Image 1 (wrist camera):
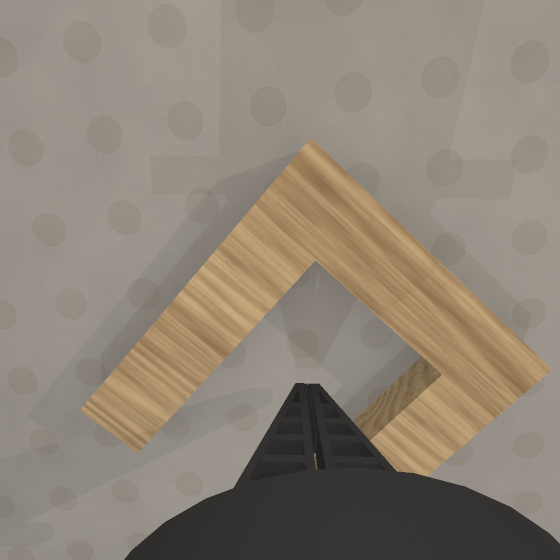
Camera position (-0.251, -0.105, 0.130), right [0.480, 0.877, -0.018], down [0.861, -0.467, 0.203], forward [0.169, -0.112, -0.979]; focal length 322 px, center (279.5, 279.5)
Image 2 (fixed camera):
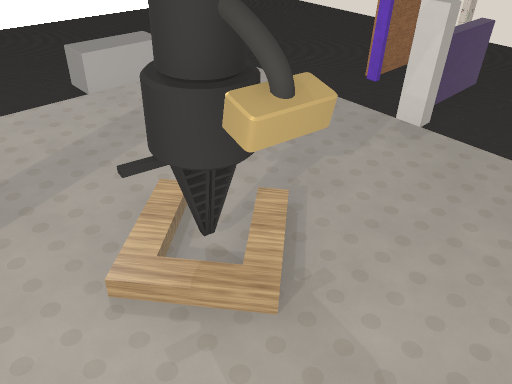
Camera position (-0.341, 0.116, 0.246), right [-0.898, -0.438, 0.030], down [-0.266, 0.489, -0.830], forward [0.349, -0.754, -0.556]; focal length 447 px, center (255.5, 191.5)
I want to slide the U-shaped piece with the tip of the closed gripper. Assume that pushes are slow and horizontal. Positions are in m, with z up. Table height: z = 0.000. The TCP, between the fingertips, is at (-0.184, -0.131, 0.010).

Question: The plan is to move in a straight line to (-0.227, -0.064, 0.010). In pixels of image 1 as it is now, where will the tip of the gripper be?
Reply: (413, 216)

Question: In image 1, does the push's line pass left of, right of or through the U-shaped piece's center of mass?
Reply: Through it

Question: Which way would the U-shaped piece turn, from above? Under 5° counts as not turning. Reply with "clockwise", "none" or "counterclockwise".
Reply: none
